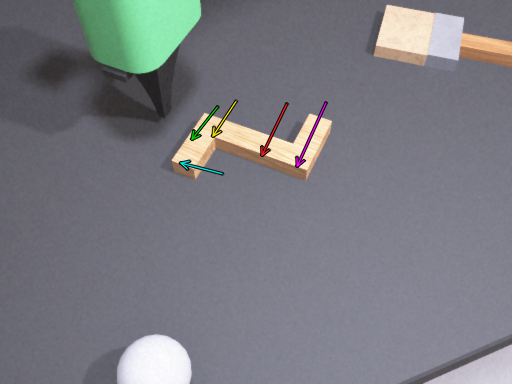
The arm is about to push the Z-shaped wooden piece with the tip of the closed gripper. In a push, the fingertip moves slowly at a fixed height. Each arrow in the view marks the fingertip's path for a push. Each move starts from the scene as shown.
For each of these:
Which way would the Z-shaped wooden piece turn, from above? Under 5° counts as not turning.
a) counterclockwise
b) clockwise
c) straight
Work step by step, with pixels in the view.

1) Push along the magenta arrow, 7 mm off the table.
Center of mass: [253, 145]
Path: [326, 102] to [297, 166]
Looking along the push, its line passes 38 mm left of the center of mass.
Pushing on the left turns it clockwise.
Answer: b

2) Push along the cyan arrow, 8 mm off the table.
Center of mass: [253, 145]
Path: [222, 173] to [180, 163]
Looking along the push, its line passes 33 mm left of the center of mass.
Pushing on the left turns it clockwise.
Answer: b

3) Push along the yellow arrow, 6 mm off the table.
Center of mass: [253, 145]
Path: [236, 101] to [213, 136]
Looking along the push, its line passes 34 mm right of the center of mass.
Pushing on the right turns it counterclockwise.
Answer: a
